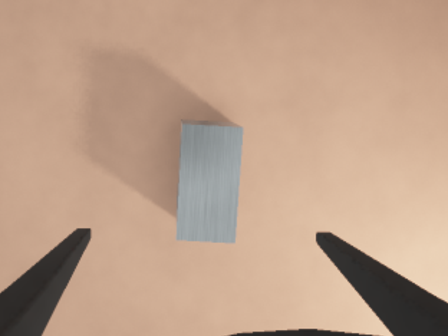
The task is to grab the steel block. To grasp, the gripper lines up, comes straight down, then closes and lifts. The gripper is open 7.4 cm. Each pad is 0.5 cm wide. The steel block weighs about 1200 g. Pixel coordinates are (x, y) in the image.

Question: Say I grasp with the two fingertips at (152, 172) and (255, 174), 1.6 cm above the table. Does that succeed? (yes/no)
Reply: yes
